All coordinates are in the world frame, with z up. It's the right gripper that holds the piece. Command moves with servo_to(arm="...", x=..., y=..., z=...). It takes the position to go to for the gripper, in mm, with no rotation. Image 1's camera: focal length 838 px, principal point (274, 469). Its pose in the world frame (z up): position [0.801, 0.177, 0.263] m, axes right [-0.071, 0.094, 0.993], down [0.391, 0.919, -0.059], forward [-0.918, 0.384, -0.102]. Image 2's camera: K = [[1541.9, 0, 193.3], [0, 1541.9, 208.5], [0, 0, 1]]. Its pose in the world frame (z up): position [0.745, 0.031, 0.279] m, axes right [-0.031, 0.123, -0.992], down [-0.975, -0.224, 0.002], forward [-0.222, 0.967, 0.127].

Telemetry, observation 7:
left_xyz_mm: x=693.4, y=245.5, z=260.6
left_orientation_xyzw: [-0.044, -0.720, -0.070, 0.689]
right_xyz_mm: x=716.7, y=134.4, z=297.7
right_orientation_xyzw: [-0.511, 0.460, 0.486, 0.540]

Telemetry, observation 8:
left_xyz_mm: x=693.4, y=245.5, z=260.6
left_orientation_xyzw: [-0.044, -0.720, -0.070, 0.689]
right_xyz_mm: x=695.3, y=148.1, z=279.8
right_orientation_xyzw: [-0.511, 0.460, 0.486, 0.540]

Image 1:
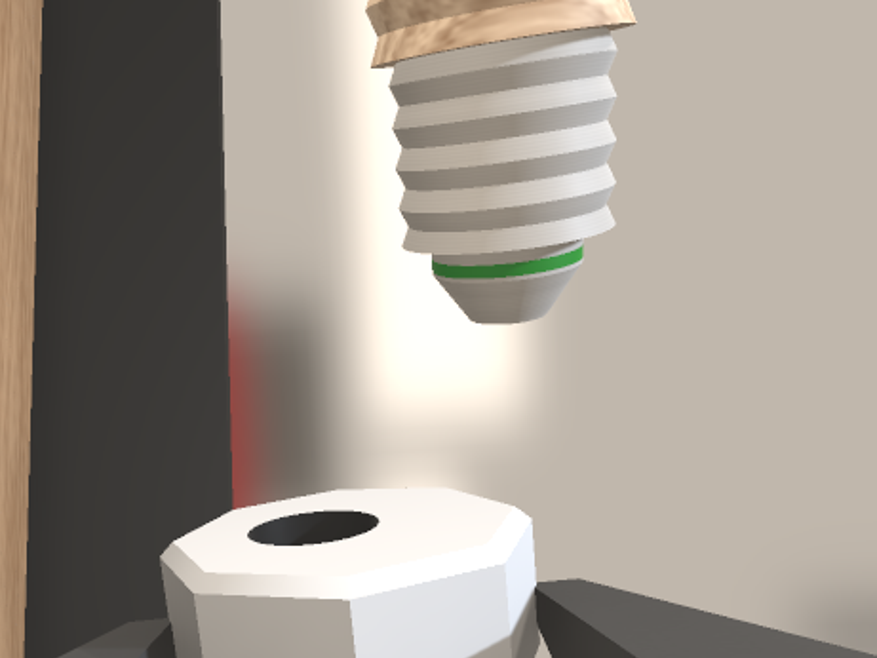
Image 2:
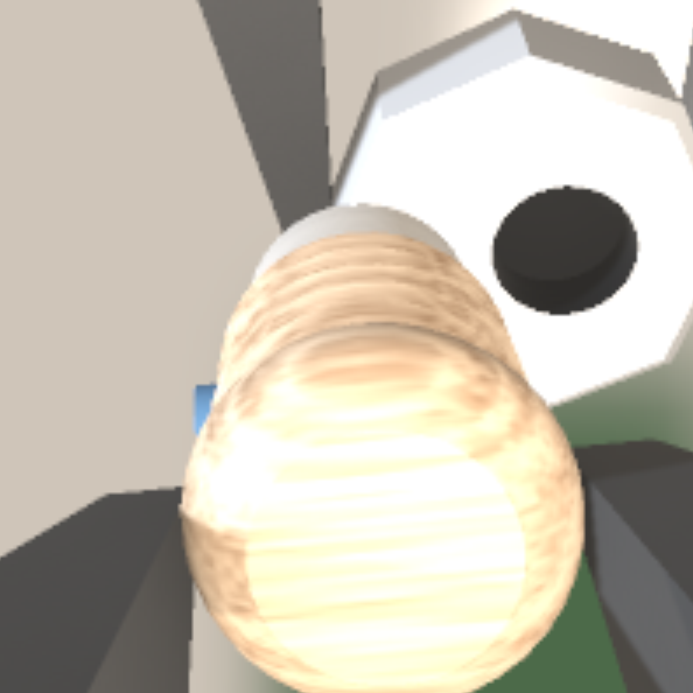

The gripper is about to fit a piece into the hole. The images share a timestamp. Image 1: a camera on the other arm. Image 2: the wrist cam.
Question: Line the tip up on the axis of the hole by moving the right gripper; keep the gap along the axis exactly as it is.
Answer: servo_to(arm="right", x=686.2, y=151.3, z=252.3)
